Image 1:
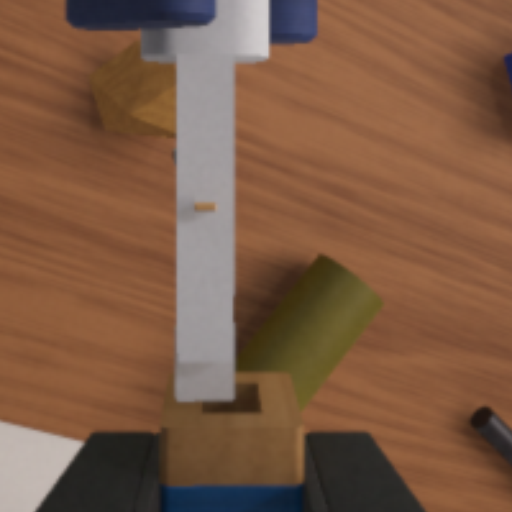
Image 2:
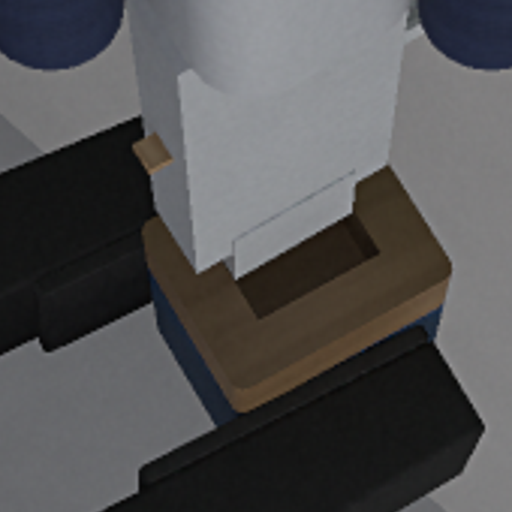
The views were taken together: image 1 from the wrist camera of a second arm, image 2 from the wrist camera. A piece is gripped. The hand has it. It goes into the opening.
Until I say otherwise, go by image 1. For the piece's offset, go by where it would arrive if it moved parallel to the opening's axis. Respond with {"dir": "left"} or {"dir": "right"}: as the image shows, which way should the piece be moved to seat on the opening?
{"dir": "right"}
